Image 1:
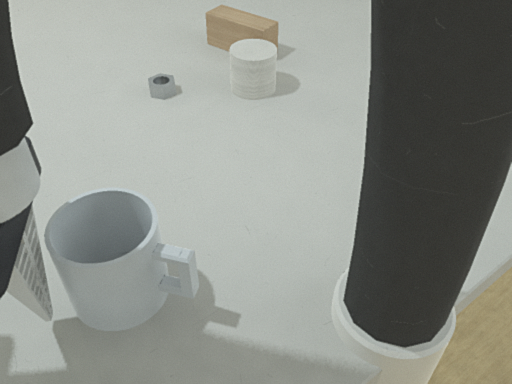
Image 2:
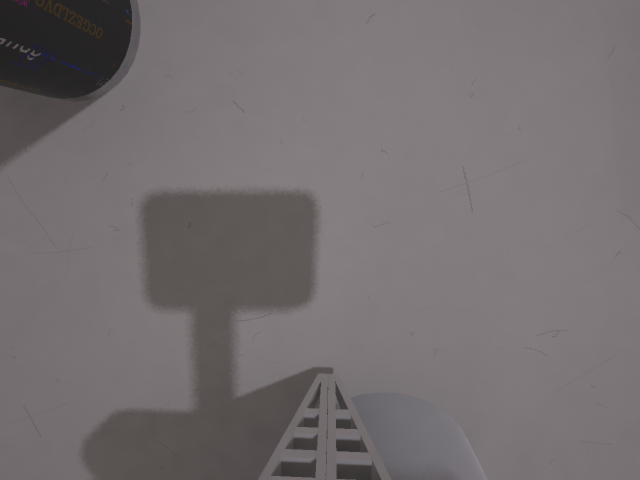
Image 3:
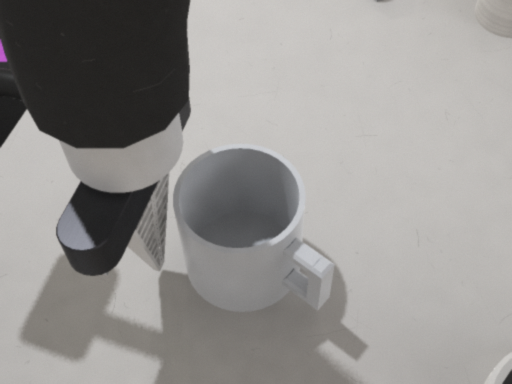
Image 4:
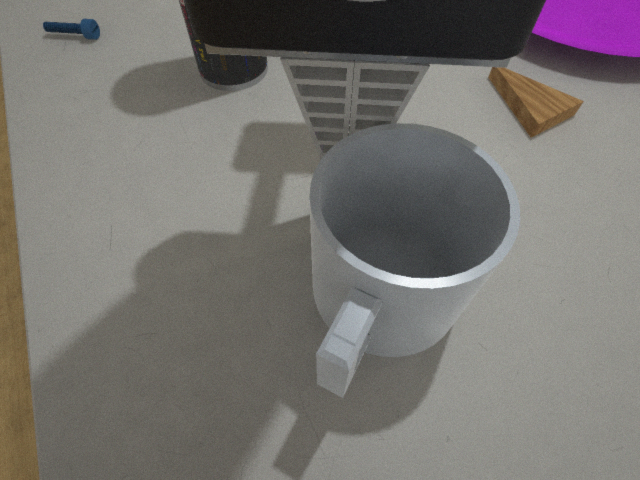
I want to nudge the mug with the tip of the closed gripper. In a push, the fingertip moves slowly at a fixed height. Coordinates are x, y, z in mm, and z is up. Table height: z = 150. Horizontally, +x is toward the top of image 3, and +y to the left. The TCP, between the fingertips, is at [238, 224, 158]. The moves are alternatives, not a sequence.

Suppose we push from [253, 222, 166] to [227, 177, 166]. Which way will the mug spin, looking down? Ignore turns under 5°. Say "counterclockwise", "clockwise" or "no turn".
counterclockwise

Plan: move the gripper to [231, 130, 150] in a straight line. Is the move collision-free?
No.

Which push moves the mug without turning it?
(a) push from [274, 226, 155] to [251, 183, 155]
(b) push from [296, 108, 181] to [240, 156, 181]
(a)

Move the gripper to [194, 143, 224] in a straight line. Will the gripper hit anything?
Yes

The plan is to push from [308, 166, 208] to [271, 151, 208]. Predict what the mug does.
It slides, and turns clockwise by about 15° (seen from above).
